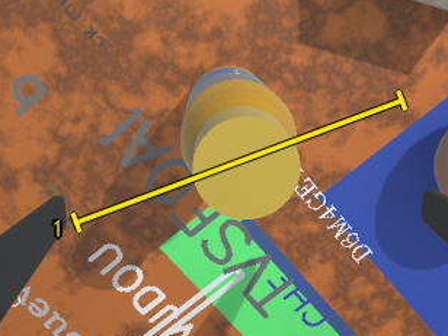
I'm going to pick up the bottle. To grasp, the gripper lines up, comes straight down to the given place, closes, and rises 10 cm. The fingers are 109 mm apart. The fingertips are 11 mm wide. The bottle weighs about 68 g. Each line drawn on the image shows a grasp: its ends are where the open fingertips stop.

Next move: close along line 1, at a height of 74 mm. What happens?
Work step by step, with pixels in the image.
Open fingertips: (76, 222) and (401, 100)
Way in: clear.
The fingers overlap it by 22 mm from their tips.
Width at the pads: 32 mm
Once gripped, the pads press on it about 25° from head-on.
Weight: about 68 g
Center of mass: (233, 124), 5 mm horizontally from the middle of where it's gripped
The pads can hold that.
Answer: It's held firmly, and lifts cleanly.
